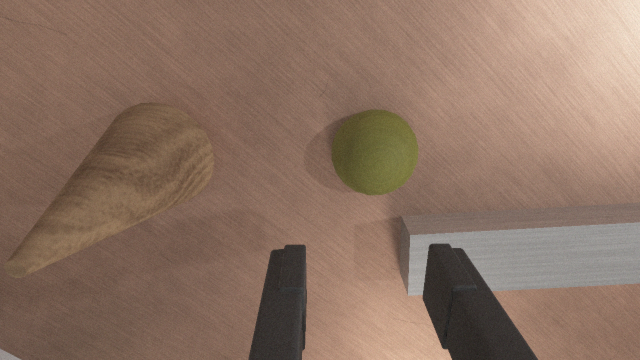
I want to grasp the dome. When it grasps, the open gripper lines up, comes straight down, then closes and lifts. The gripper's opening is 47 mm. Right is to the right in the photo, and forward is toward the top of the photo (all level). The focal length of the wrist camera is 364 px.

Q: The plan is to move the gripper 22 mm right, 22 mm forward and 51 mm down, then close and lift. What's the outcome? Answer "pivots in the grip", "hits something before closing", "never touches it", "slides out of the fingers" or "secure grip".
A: hits something before closing

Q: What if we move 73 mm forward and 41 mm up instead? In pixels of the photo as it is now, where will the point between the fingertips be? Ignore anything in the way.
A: (405, 108)

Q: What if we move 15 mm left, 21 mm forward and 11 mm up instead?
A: (328, 241)

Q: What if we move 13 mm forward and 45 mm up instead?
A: (389, 333)

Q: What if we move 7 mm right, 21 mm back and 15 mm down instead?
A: (374, 290)

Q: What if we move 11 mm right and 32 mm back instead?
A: (387, 335)

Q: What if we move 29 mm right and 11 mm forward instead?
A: (442, 248)

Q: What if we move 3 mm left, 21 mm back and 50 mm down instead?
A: (347, 248)
